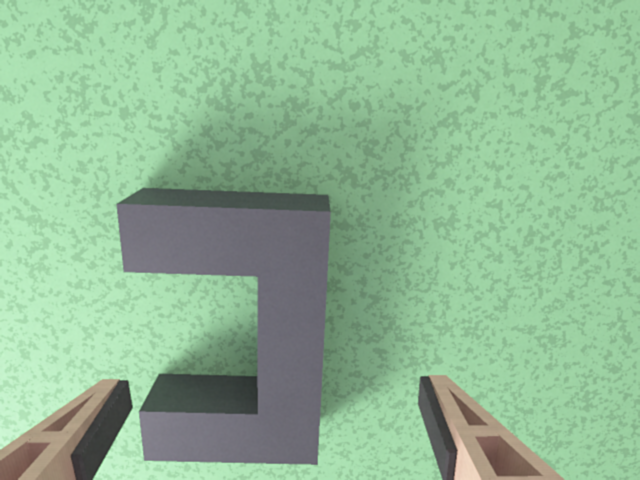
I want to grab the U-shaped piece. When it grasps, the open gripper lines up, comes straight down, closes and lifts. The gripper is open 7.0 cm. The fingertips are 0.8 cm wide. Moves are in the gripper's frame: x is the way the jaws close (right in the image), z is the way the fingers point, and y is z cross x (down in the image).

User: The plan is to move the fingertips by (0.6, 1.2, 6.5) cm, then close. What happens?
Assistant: The fingers miss it, and close on air.

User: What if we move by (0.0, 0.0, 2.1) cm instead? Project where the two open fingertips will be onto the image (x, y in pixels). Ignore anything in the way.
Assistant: (159, 345) and (402, 342)

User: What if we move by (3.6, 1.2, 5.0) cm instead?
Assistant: (289, 329) and (484, 327)

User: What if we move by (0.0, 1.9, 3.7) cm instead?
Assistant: (181, 368) and (390, 366)

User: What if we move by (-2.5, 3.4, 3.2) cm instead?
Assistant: (108, 415) and (317, 413)

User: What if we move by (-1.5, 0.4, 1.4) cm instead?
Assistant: (100, 373) and (353, 370)

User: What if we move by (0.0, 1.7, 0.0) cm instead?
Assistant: (141, 449) and (413, 445)
